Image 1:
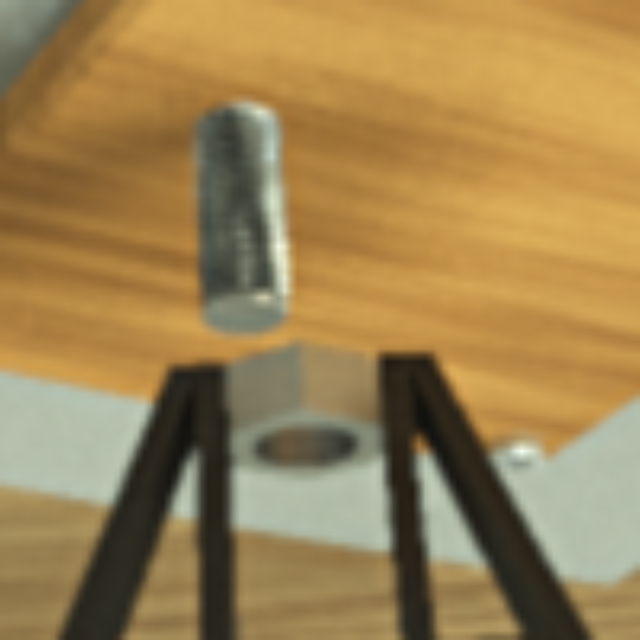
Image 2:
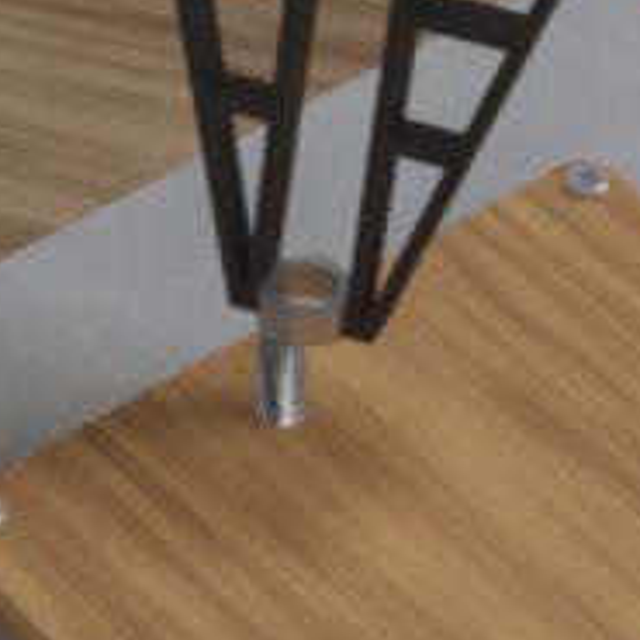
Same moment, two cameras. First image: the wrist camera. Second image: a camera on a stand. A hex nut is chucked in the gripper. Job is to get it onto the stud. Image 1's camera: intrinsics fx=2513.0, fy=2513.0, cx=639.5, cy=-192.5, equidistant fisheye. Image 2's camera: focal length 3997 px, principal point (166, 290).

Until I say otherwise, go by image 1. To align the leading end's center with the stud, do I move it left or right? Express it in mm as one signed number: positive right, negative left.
-4

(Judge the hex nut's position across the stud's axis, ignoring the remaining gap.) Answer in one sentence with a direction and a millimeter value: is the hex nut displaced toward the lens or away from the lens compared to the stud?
It is displaced 2 mm away from the lens.
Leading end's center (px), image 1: (302, 376)
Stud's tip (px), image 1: (245, 318)
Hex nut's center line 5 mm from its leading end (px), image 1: (306, 445)
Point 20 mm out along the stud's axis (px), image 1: (259, 605)
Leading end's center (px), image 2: (307, 318)
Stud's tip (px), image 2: (283, 320)
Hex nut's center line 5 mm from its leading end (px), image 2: (308, 286)
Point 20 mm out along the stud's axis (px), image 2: (288, 191)
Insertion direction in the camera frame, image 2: [-0.01, 0.72, 0.70]
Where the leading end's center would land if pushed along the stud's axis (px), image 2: (306, 339)
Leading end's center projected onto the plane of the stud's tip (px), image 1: (299, 328)

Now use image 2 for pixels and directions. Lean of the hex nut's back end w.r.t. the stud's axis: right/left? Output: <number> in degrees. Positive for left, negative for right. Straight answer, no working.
0

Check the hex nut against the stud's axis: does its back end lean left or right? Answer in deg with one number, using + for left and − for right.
0
